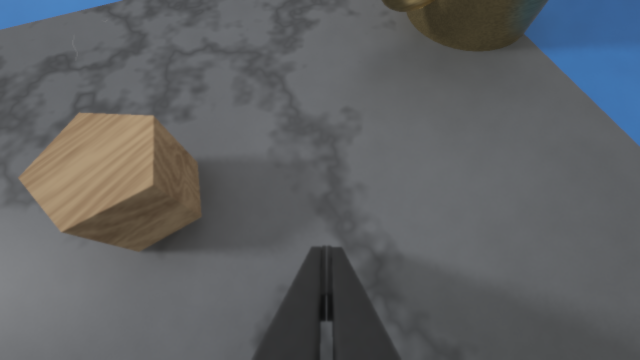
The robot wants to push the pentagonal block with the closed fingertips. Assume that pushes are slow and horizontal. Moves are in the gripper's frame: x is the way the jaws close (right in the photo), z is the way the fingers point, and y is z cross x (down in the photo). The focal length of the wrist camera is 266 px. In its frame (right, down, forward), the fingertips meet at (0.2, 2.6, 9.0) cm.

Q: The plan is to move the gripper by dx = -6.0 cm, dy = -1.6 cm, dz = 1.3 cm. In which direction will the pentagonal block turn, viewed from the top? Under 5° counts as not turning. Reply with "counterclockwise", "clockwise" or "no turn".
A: no turn
